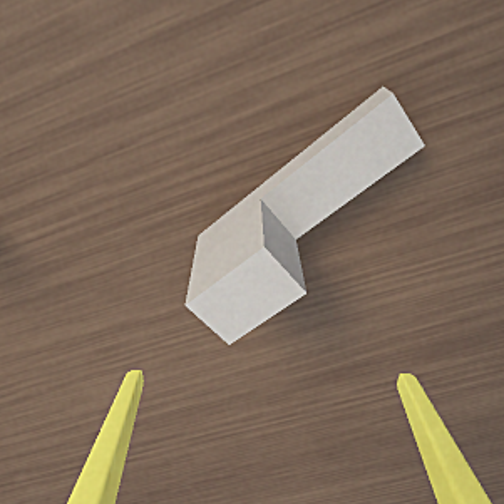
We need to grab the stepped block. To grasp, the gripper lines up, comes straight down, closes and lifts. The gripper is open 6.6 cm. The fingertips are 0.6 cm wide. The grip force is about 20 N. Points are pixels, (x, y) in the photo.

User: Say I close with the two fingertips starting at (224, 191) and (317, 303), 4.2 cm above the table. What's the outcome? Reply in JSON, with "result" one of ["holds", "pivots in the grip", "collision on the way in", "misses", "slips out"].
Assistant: {"result": "holds"}
